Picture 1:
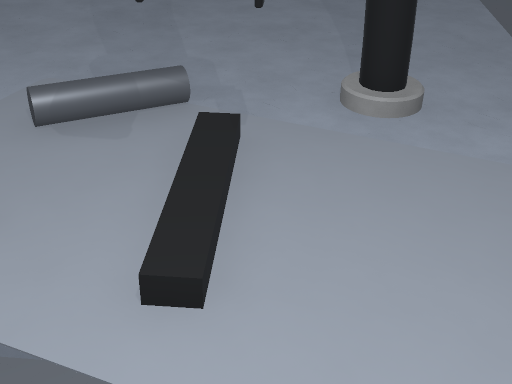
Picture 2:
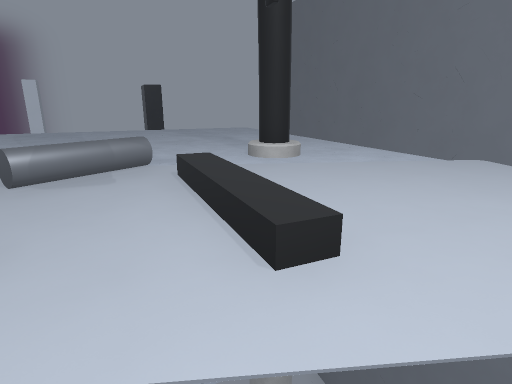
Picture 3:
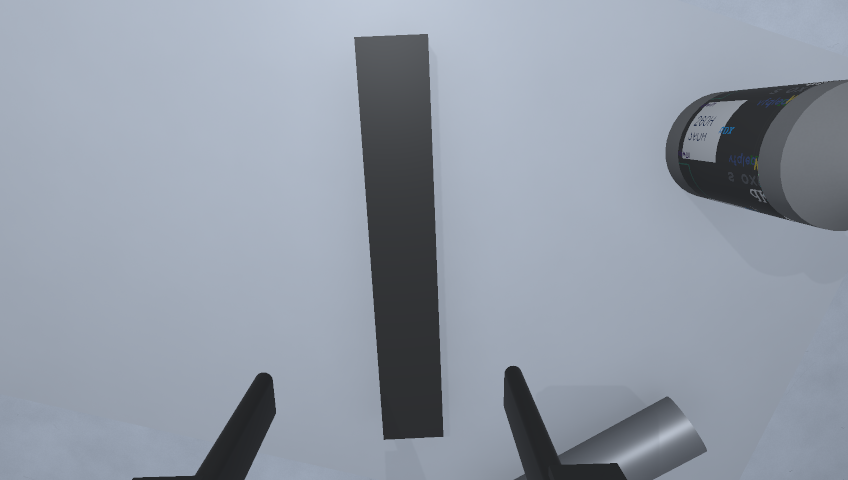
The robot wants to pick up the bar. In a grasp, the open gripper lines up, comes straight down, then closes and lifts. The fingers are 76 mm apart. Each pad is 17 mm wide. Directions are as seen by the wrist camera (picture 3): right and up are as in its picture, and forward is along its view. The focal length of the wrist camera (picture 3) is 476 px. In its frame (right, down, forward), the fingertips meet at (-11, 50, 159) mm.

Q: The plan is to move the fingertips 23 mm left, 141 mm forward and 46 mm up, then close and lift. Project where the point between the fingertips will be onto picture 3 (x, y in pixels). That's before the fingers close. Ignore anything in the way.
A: (370, 246)

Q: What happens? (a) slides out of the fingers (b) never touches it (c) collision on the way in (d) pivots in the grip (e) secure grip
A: c

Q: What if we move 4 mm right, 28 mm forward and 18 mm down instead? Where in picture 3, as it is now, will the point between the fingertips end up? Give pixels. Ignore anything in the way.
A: (404, 414)

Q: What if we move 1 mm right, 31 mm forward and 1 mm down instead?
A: (397, 368)
